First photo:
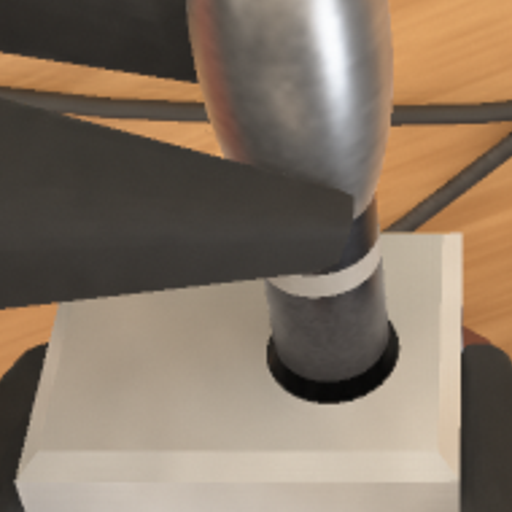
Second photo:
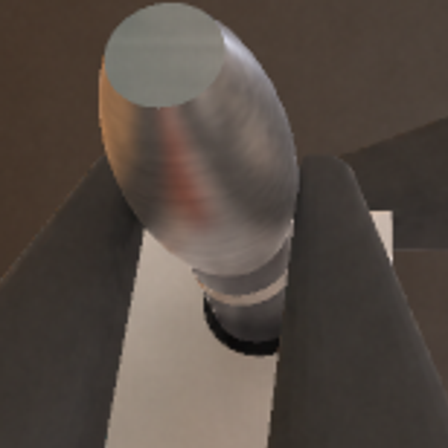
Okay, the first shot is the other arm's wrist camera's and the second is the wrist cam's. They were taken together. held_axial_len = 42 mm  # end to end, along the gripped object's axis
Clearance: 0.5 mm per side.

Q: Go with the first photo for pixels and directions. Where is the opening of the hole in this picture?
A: (333, 349)
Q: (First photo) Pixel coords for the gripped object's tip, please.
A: (332, 339)
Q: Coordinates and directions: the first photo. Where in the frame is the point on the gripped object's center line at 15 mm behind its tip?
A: (312, 188)
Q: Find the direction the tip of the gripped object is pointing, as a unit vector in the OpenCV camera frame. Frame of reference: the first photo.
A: [0.00, 0.76, 0.65]
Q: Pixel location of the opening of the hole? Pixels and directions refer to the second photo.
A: (262, 301)
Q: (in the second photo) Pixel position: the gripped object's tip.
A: (261, 295)
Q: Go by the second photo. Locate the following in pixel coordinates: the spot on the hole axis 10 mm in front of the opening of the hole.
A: (253, 251)
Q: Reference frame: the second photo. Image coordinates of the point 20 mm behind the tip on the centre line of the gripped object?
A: (222, 197)
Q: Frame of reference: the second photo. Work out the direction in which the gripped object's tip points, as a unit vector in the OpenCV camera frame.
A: [0.00, 0.50, 0.87]
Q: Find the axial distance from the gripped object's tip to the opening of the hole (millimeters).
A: 1
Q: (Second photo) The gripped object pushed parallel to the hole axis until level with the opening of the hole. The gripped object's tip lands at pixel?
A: (262, 301)
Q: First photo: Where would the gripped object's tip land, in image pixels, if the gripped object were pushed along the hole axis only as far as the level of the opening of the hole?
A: (333, 349)
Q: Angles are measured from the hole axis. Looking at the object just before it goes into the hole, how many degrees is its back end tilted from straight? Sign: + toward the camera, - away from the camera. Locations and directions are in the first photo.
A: -4°
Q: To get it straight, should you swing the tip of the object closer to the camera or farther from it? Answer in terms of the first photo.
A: farther
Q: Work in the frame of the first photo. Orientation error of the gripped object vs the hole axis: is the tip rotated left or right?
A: Right
